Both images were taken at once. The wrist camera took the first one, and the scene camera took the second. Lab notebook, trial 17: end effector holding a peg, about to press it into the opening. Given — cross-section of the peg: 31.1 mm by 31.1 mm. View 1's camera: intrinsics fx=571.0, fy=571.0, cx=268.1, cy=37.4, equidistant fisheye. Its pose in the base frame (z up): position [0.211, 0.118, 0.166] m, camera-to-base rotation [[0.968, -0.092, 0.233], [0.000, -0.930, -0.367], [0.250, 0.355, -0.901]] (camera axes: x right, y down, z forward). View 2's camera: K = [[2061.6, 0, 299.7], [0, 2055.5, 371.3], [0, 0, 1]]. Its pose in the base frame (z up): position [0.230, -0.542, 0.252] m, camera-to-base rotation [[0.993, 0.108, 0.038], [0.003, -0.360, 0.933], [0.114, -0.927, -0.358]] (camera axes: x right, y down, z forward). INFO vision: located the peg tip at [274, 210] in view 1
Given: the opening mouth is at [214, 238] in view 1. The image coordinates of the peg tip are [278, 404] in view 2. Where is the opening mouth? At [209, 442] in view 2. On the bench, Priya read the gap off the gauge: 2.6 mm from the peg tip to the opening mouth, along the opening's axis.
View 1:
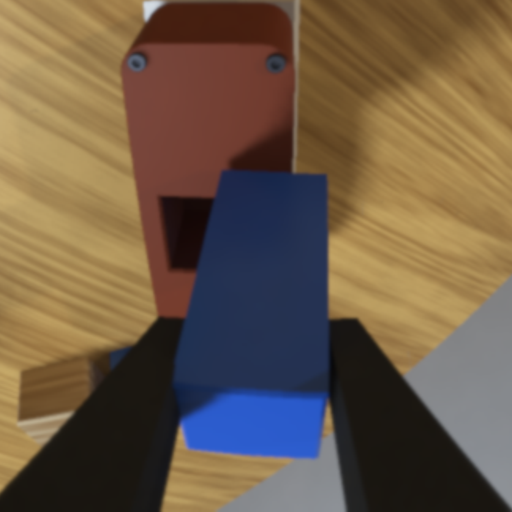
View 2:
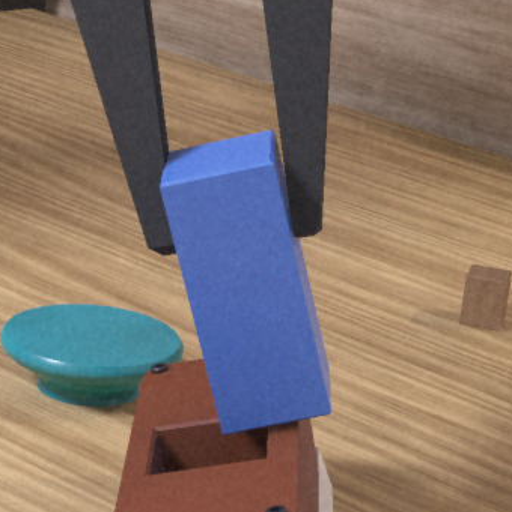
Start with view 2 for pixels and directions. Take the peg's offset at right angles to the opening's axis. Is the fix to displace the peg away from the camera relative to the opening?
No
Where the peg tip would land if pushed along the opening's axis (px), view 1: [274, 205]
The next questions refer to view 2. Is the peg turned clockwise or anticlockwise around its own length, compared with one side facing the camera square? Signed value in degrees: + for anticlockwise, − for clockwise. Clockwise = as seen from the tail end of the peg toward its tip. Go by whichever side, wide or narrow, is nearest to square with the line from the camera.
-5.8
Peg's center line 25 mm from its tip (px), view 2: [258, 325]
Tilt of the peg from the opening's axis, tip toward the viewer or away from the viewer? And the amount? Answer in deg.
1.2 degrees away
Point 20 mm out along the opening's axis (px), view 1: [208, 280]
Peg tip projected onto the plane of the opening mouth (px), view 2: [279, 412]
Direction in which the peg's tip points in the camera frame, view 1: [0.08, -0.39, 0.92]
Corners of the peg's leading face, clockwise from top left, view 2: [229, 394], [327, 374], [328, 414], [226, 435]
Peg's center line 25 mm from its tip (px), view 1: [268, 267]
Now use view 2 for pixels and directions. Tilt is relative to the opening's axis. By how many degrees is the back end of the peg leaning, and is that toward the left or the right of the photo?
3.4°, toward the left.
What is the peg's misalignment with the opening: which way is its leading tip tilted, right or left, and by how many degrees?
Right, 3.4 degrees
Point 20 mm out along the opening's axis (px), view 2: [197, 376]
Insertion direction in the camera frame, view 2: [0.16, 0.92, 0.35]
